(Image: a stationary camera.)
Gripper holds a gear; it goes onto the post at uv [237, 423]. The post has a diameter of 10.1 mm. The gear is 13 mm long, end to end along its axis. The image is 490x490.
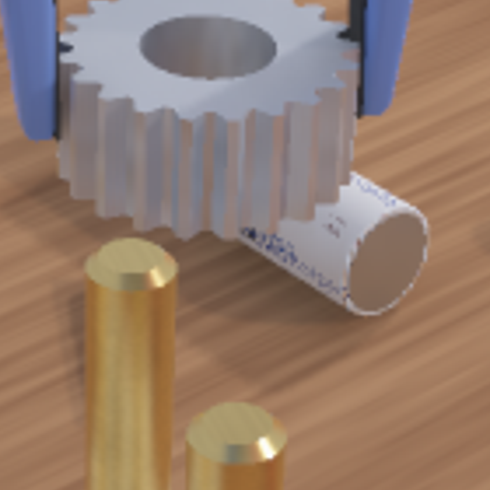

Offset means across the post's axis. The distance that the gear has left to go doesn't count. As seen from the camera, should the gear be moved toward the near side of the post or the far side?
near
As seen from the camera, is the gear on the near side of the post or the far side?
far
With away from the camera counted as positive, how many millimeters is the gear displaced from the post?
12 mm
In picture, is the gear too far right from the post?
No
